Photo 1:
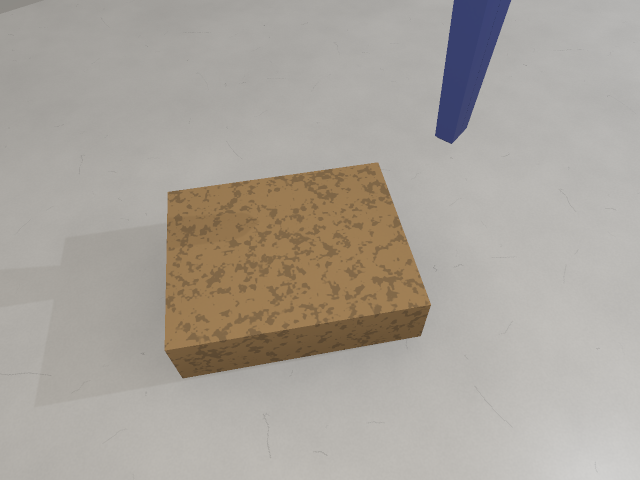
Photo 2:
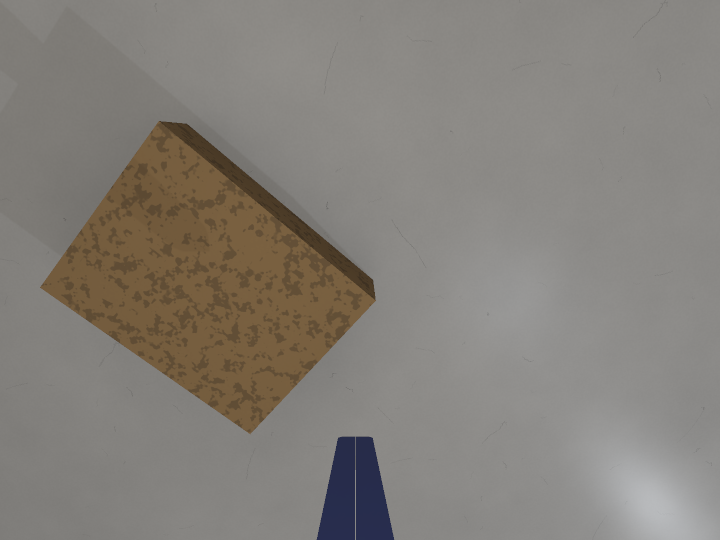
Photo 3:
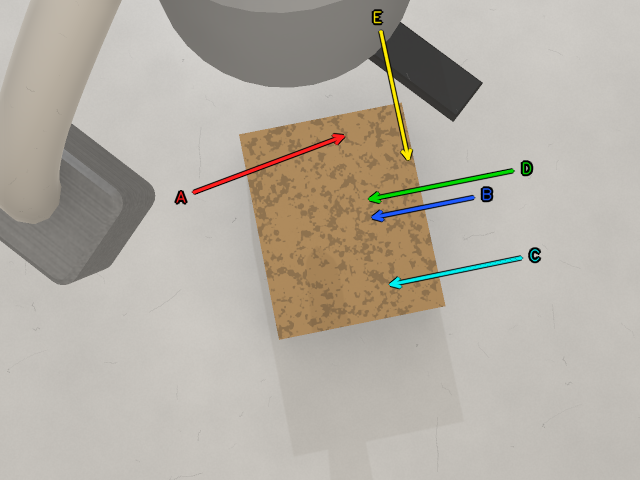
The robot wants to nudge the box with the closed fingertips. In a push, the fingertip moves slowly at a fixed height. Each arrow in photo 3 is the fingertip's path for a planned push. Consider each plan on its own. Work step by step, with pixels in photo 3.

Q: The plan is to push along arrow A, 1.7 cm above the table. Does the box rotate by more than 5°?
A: Center of mass: (340, 222)
Path: (194, 192) to (342, 136)
Looking along the push, its line passes 3.4 cm left of the center of mass.
Pushing on the left turns it clockwise.
Answer: Yes

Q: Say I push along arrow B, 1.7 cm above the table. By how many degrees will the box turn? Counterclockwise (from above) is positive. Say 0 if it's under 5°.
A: Center of mass: (340, 222)
Path: (472, 197) to (373, 217)
Looking along the push, its line passes 0.1 cm left of the center of mass.
That leaves almost no lever to turn it.
Answer: 0
